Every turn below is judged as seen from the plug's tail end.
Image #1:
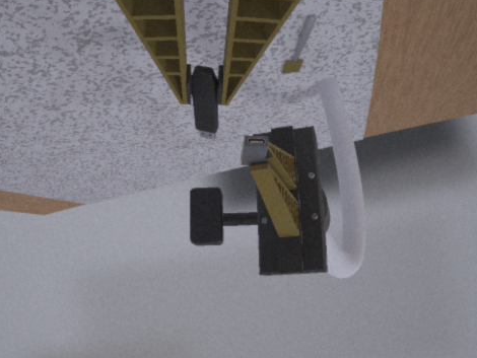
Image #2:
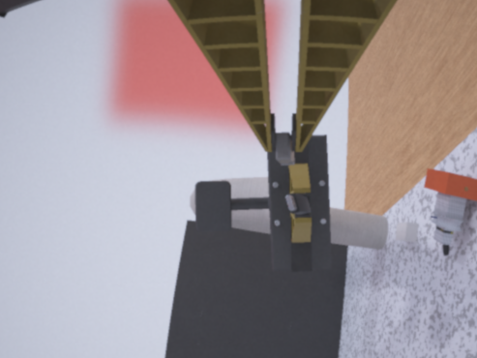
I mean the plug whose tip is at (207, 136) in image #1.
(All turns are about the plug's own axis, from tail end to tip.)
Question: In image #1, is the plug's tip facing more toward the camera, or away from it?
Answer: away
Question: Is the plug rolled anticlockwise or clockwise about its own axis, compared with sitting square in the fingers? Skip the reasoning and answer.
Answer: clockwise
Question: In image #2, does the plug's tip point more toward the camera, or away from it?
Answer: toward
